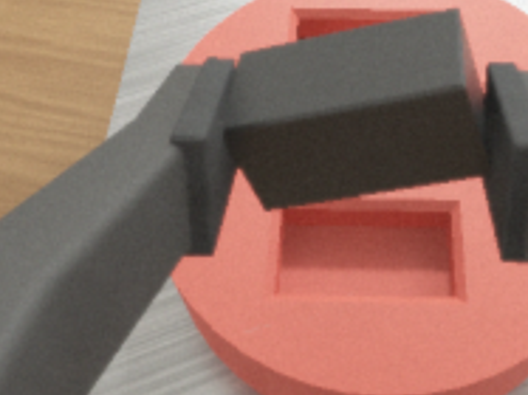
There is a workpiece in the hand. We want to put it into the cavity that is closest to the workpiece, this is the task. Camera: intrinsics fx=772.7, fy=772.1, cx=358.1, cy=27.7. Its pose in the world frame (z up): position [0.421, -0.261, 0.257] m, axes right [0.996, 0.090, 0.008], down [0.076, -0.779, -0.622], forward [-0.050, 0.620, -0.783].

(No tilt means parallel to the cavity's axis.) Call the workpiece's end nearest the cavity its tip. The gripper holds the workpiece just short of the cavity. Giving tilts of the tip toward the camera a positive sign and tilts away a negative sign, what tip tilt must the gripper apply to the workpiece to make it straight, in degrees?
-12°
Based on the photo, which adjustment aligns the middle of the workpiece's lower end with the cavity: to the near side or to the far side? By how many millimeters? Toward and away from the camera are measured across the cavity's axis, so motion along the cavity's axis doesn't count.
Far side, 3 mm
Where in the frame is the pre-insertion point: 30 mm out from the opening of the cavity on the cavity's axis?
[368, 184]
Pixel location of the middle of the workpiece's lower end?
[377, 152]
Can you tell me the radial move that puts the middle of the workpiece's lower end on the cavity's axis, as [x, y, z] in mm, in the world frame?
[-1.5, 2.8, 0.0]
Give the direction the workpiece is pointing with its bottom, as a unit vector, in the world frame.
[0.32, -0.19, -0.93]
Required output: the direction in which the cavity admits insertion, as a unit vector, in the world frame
[0.00, 0.00, -1.00]
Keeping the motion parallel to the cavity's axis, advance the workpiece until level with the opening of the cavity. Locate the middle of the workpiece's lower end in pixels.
[371, 261]
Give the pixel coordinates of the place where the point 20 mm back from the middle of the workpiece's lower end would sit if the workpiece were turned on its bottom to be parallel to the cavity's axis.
[381, 85]
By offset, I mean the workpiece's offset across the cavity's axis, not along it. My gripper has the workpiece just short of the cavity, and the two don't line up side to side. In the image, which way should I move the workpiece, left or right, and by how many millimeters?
Left, 1 mm
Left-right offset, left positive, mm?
-1 mm
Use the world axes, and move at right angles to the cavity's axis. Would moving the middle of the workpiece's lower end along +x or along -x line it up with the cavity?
-x
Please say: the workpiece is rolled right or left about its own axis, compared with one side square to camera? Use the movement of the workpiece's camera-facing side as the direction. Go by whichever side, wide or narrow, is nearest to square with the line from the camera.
Left
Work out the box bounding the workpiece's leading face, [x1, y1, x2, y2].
[270, 96, 489, 210]
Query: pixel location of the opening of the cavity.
[365, 248]
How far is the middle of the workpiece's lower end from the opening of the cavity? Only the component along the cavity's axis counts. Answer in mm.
48 mm
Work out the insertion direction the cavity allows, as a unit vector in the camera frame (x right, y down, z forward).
[-0.01, 0.62, 0.78]
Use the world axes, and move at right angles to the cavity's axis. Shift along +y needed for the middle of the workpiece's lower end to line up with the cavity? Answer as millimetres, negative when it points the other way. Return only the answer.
3
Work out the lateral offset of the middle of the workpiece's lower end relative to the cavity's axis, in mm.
3 mm
